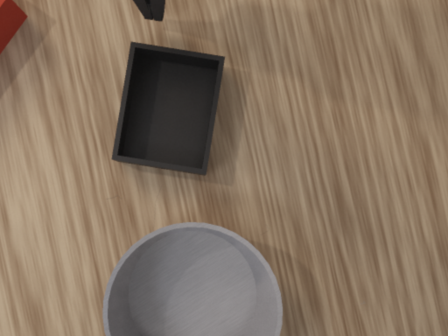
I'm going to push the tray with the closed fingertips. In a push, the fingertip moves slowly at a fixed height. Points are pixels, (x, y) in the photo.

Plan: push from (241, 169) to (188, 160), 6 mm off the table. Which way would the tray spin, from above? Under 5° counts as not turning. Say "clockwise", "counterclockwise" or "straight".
clockwise
